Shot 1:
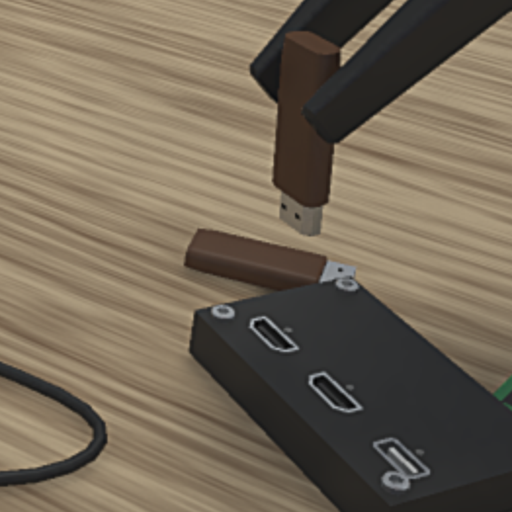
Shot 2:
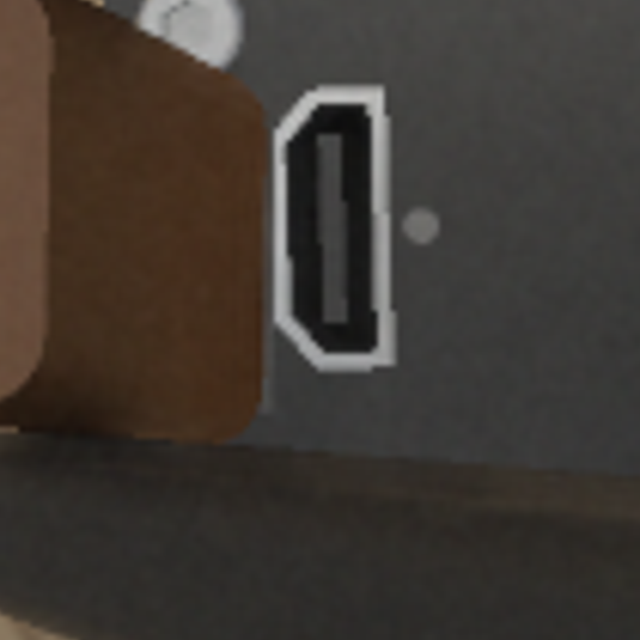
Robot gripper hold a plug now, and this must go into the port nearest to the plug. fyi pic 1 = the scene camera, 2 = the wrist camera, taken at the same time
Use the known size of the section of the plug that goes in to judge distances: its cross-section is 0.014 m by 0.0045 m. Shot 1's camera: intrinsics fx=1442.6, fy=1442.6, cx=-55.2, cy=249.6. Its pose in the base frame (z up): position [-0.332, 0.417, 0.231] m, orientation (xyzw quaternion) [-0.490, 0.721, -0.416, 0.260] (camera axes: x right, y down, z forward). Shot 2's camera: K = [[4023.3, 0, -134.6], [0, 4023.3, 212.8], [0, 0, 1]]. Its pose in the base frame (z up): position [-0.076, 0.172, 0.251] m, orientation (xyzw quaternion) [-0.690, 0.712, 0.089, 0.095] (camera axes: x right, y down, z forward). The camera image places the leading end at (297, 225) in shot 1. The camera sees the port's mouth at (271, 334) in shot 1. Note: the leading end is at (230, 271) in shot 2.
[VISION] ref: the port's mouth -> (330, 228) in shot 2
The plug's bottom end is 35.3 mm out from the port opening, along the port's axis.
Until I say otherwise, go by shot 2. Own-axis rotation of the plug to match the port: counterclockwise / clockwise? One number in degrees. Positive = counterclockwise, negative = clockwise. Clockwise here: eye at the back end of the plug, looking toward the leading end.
2
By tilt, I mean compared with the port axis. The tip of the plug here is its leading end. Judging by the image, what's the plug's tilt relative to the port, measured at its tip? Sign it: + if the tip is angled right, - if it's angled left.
3°
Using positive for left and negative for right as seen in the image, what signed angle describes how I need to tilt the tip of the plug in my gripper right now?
3°
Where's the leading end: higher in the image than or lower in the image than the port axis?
lower
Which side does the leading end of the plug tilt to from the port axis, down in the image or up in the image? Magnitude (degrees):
down, 4°
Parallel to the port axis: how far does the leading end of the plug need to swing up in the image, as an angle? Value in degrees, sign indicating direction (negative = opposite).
4
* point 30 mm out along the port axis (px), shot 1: (288, 238)
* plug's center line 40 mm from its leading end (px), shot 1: (309, 77)
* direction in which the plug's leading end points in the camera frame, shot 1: [0.04, 0.88, 0.47]
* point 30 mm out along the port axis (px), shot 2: (245, 228)
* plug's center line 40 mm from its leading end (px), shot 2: (21, 206)
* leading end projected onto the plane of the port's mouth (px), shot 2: (332, 265)
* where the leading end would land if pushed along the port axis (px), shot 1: (276, 339)
